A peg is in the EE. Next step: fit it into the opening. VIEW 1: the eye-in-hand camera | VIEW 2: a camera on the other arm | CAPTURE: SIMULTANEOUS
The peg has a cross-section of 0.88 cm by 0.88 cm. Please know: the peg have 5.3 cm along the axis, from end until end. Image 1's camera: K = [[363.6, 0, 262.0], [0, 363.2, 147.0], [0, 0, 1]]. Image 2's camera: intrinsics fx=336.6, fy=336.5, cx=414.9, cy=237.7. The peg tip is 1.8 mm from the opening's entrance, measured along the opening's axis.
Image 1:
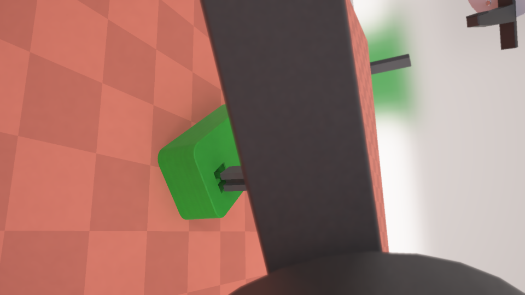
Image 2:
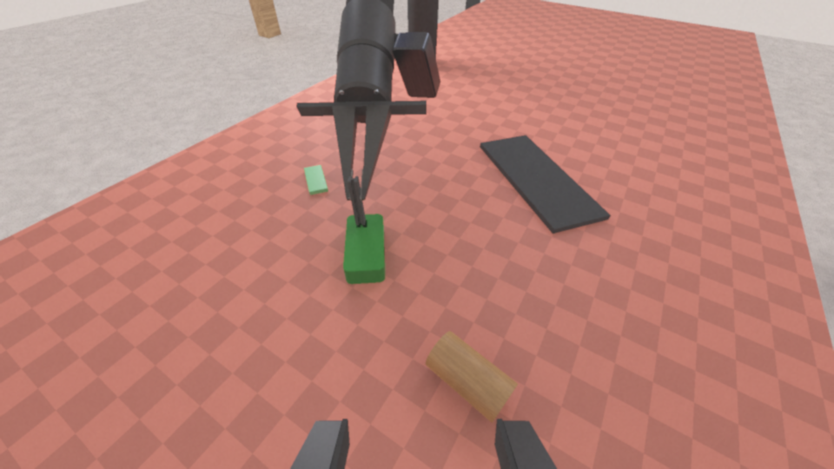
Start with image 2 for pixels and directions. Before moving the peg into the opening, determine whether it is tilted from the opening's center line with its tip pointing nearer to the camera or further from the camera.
nearer
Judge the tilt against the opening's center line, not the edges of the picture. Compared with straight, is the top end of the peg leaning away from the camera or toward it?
Away
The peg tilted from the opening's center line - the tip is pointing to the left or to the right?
right
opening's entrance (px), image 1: x=222, y=177
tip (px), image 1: x=226, y=178
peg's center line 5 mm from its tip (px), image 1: x=235, y=178
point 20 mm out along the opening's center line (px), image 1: x=261, y=173
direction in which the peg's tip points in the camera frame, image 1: [-0.89, 0.08, 0.45]
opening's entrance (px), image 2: x=361, y=223
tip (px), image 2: x=360, y=222
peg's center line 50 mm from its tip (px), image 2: x=353, y=181
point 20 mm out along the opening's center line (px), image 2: x=359, y=208
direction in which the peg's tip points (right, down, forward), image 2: [0.02, 0.71, 0.70]
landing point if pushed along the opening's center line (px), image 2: x=361, y=223
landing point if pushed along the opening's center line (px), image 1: x=223, y=179
